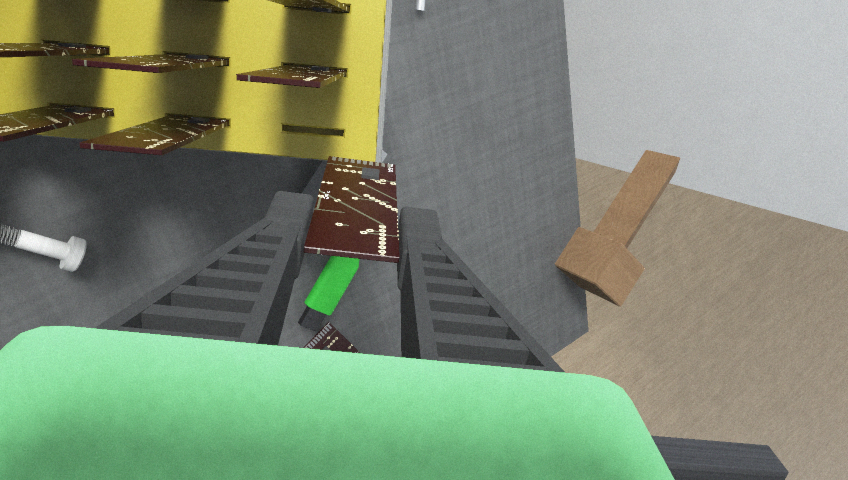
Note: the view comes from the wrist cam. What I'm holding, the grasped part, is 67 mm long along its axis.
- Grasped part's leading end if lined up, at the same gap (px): (299, 142)
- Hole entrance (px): (312, 131)
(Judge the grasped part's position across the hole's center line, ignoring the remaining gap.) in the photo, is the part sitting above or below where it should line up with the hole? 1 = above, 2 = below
2
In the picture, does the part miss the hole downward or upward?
It misses downward in the picture.
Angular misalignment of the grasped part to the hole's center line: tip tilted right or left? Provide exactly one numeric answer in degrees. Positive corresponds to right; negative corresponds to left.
-2
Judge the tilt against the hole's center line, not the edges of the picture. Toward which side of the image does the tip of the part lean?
Left
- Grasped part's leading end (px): (362, 162)
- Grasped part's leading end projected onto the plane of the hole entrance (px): (368, 148)
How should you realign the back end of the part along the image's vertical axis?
Tilt it up
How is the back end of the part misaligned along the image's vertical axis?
Tilted down
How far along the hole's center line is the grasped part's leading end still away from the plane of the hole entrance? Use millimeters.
Can't tell exactly from nearly end-on: roughly 8 to 32 mm. A side view would settle it.
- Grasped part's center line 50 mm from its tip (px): (355, 224)
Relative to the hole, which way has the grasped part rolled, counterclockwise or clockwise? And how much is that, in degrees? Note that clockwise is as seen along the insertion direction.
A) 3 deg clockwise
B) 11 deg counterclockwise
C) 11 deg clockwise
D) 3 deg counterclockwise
A
